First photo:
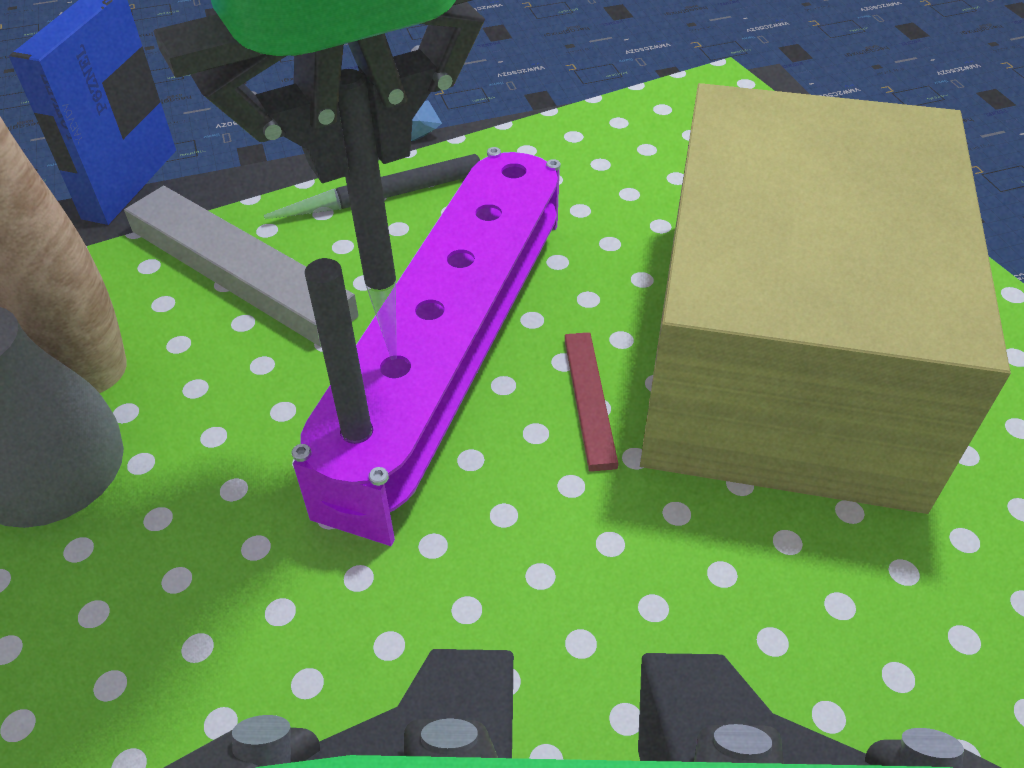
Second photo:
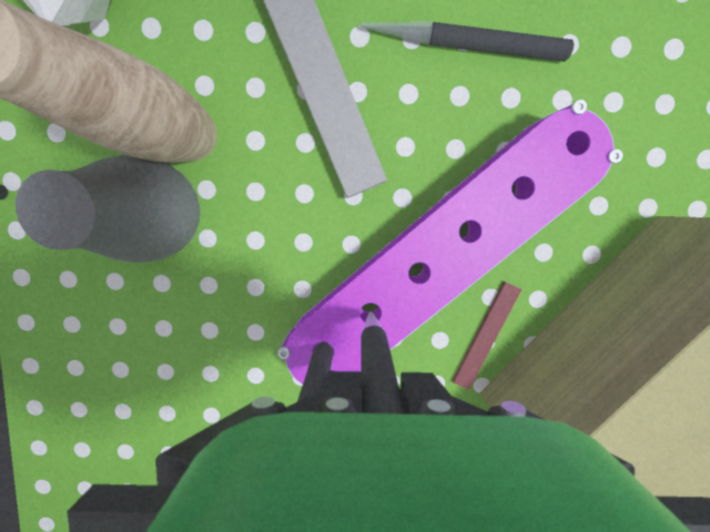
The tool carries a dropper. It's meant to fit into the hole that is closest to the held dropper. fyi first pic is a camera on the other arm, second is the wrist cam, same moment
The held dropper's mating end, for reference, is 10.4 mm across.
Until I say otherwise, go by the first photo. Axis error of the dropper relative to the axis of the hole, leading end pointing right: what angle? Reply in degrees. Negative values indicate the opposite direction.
1
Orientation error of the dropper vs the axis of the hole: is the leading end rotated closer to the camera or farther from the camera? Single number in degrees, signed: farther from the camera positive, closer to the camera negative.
-2
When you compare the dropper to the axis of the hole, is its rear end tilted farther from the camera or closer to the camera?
Farther
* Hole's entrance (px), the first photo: (395, 366)
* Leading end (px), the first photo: (393, 357)
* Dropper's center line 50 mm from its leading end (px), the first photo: (375, 249)
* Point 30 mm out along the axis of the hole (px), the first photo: (386, 307)
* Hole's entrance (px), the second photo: (370, 313)
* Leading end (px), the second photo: (370, 314)
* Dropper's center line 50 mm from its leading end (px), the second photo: (375, 349)
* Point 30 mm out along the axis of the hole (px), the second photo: (372, 333)
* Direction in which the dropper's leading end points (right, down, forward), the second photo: [0.01, -0.12, 0.99]
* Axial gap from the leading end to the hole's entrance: 4 mm
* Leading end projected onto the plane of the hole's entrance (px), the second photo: (370, 311)
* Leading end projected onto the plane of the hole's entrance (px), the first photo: (394, 365)
